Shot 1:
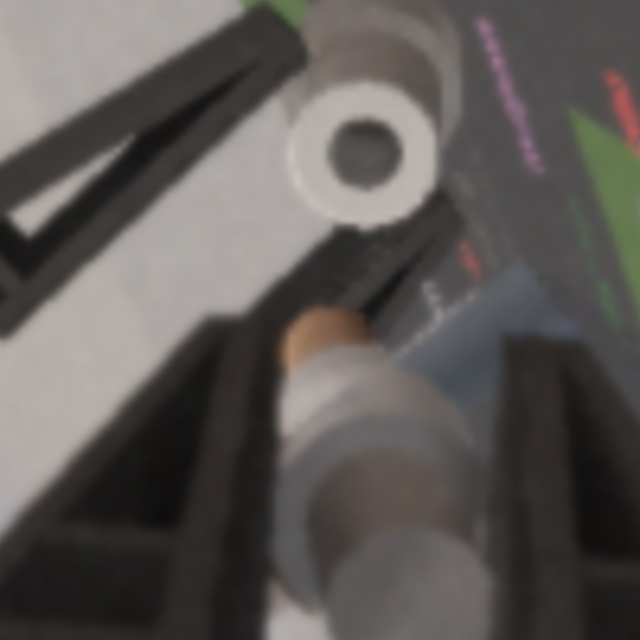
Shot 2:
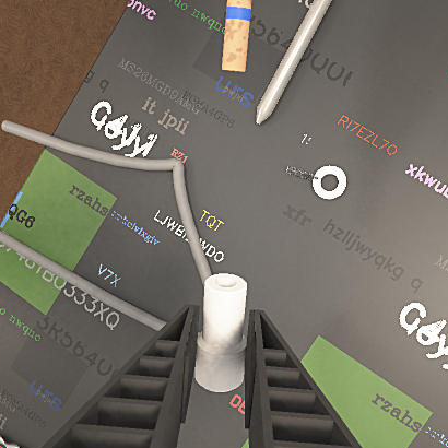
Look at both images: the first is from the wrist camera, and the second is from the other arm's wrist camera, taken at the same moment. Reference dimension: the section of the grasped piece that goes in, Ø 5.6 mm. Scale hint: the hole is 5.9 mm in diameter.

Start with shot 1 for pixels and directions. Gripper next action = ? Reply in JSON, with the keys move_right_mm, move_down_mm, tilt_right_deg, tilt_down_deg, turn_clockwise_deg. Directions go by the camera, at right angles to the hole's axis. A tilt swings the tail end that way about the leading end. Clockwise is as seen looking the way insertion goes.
{"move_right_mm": 0.4, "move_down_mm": 2.1, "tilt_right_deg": -6, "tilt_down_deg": 4, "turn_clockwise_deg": 0}
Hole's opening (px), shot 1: (365, 153)
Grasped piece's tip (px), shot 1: (330, 350)
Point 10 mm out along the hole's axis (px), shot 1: (361, 187)
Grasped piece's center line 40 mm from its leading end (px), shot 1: (390, 545)
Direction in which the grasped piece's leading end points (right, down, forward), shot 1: [-0.10, -0.17, 0.98]
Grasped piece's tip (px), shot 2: (233, 70)
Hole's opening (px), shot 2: (226, 282)
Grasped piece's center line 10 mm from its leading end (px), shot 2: (237, 24)
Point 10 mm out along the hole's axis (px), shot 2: (228, 249)
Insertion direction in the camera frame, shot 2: [-0.06, 0.89, 0.45]
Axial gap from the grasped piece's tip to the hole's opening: 55.4 mm
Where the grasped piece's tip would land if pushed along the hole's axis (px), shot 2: (219, 280)
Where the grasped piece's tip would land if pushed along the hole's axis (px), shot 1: (359, 127)
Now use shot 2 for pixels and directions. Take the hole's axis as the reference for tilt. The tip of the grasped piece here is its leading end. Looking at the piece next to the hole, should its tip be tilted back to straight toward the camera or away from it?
Its tip should be tilted back away from the camera.
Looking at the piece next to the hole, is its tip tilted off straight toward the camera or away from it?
Its tip is tilted off toward the camera.
